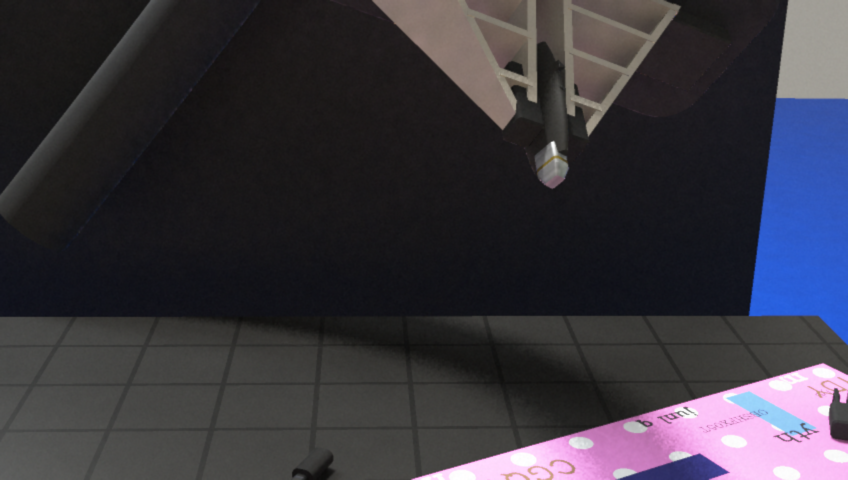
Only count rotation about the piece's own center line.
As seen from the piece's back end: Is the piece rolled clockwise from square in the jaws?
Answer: no
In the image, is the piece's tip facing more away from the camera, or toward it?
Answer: toward
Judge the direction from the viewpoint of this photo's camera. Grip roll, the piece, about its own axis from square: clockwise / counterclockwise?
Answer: clockwise
